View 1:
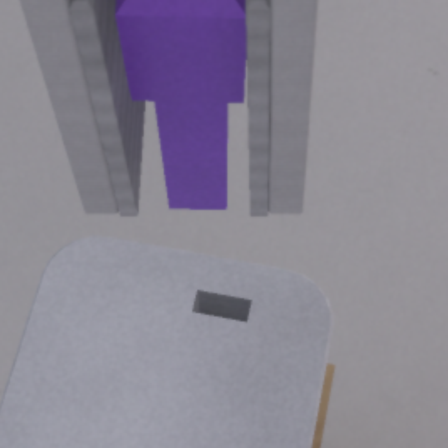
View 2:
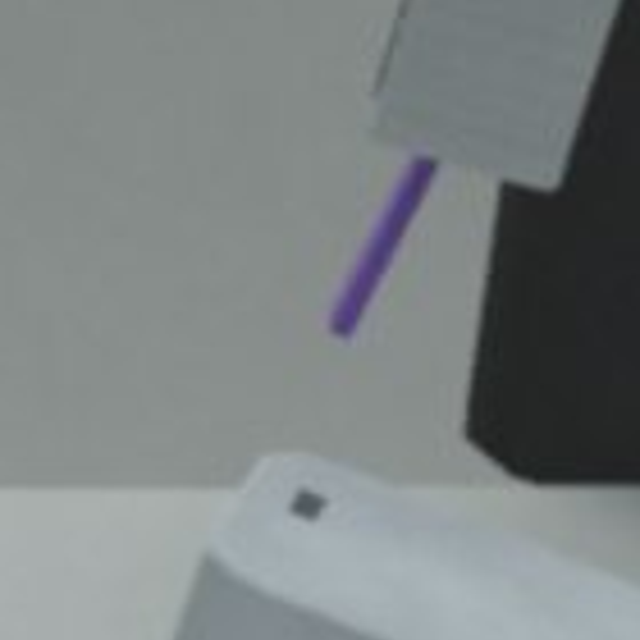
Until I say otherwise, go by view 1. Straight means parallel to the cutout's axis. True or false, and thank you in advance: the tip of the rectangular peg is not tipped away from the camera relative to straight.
False
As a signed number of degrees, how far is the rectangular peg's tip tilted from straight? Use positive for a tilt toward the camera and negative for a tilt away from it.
-7°
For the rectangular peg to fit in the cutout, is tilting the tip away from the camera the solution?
No
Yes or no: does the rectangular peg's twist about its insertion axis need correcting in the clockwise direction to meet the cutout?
Yes
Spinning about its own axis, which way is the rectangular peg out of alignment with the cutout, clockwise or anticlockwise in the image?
It's out anticlockwise.
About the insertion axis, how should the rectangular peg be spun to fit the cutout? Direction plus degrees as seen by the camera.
CW 11°
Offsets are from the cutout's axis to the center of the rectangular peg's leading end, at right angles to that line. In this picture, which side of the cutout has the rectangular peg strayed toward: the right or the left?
It has strayed toward the left.
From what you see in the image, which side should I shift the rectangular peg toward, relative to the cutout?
The right
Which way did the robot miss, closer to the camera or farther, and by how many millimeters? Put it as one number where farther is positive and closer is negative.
+4 mm
